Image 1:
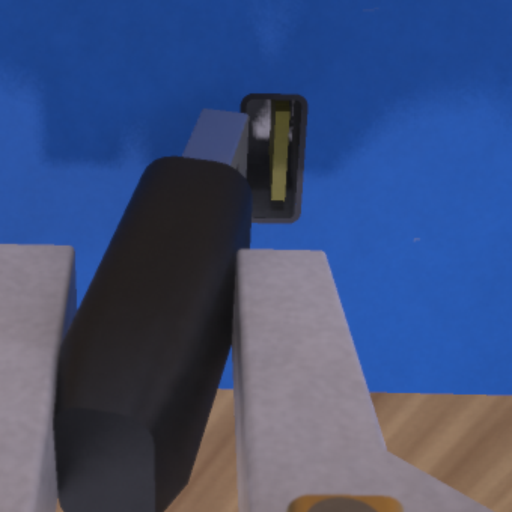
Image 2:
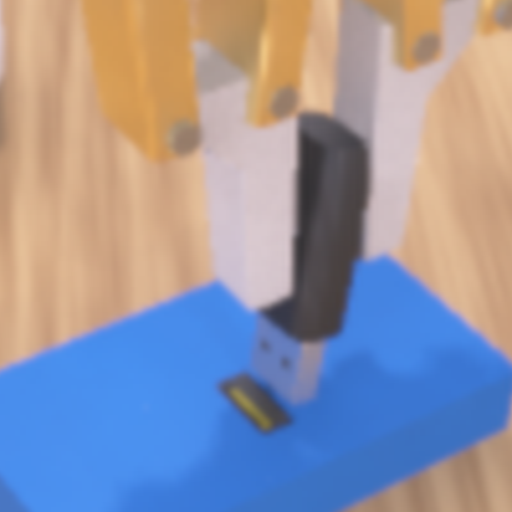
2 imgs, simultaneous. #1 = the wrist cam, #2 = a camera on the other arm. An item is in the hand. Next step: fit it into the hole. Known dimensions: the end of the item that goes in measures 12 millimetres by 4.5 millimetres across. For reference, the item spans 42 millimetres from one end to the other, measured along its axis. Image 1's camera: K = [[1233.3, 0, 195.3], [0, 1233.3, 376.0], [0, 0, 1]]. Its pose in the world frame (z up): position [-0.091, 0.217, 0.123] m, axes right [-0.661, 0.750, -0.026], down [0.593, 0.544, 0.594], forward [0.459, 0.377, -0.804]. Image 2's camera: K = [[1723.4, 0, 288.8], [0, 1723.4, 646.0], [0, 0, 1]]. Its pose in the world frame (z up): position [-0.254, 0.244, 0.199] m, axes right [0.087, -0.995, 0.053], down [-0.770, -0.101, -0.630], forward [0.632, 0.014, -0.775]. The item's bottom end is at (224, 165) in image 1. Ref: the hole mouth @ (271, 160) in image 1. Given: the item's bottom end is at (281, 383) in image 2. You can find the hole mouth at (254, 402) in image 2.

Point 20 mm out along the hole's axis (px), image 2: (259, 302)
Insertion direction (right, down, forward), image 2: [-0.05, 0.63, 0.77]
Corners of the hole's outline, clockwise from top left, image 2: (218, 385), (245, 373), (292, 420), (264, 432)

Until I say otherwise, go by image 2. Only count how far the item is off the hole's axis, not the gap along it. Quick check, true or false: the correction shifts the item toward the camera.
True

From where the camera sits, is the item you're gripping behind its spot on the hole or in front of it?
Behind
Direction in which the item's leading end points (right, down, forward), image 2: [-0.16, 0.75, 0.64]
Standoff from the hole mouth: 2 mm
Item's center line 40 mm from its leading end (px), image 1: (112, 453)

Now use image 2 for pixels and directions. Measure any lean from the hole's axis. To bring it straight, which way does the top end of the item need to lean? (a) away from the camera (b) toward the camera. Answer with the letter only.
b

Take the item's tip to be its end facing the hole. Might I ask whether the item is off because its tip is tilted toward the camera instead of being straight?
Yes

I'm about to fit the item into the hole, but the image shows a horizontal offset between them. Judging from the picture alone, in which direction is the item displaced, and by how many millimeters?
Right, 4 mm.

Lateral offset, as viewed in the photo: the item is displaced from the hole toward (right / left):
Right
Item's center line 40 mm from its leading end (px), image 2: (324, 143)
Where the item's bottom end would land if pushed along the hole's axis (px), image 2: (280, 393)
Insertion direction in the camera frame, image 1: [0.03, -0.59, 0.80]
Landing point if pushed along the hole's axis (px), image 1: (224, 154)
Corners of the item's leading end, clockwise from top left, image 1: (202, 106), (249, 112), (244, 220), (200, 214)

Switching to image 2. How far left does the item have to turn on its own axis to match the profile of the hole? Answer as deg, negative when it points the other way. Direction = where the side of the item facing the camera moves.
-1

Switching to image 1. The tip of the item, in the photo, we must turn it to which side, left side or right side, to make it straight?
left

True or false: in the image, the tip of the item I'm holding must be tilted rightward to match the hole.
False
